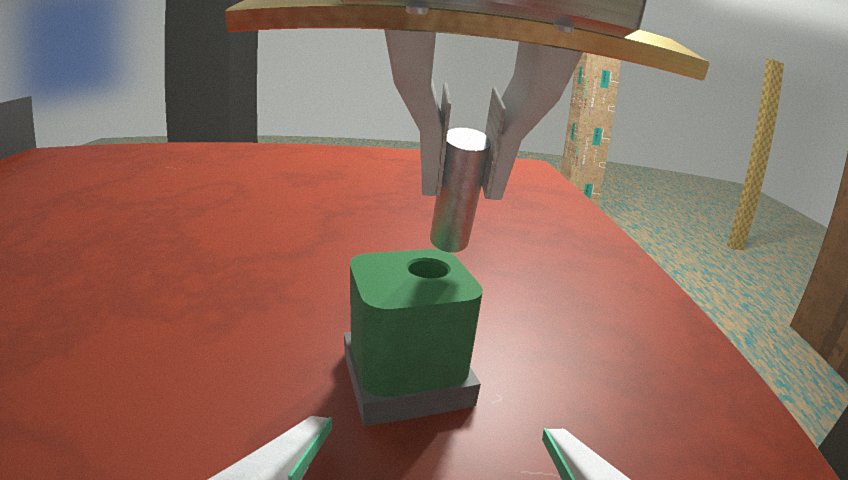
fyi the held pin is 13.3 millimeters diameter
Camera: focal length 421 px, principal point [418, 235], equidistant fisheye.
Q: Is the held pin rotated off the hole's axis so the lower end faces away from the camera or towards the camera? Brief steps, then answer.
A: If it were straight, the held pin would be seen about 67° from end-on
It's seen about 50° from end-on
Its back end leans 67 - 50 = 17° towards the camera, so its lower end points away from the camera
Answer: Away
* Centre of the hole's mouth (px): [428, 267]
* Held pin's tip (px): [449, 239]
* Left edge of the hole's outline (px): [408, 265]
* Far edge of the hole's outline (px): [429, 258]
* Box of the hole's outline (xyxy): [408, 258, 448, 277]
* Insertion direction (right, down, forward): [-0.07, 0.92, 0.38]
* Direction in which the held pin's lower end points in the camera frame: [-0.10, 0.75, 0.65]
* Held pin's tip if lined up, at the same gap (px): [430, 238]
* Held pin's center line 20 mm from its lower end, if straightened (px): [455, 181]
